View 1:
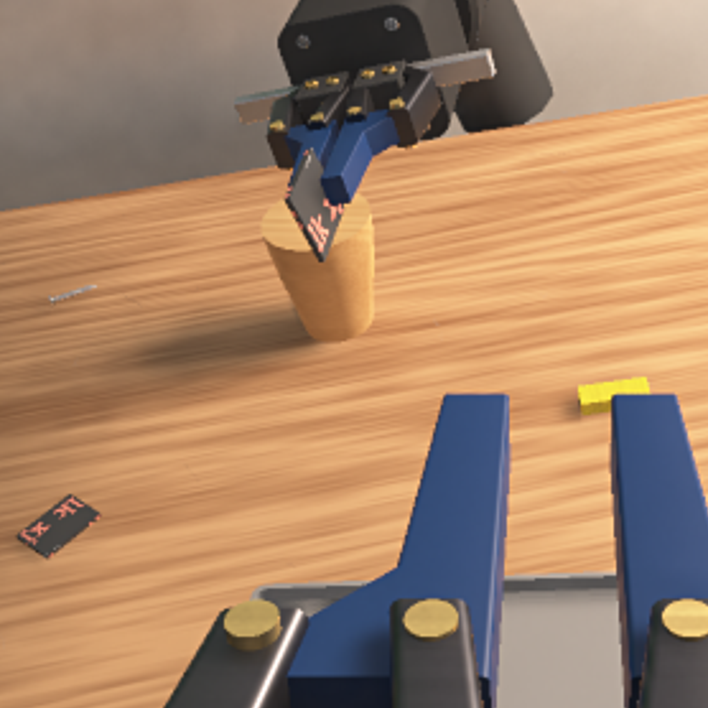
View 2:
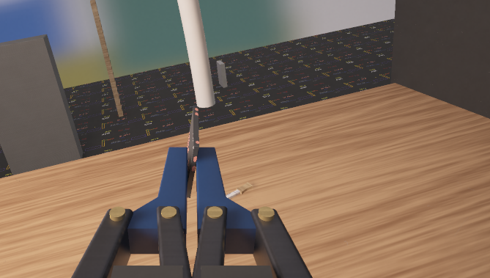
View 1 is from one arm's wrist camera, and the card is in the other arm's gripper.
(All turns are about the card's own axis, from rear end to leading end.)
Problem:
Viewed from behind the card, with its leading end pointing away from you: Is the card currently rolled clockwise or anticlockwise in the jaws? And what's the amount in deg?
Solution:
8.0° clockwise
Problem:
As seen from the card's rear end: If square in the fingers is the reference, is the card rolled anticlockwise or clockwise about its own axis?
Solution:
clockwise
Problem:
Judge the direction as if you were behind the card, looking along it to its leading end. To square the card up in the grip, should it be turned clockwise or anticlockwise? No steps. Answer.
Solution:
anticlockwise
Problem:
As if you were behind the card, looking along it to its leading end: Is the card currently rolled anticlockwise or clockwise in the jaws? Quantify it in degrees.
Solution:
8.0° clockwise
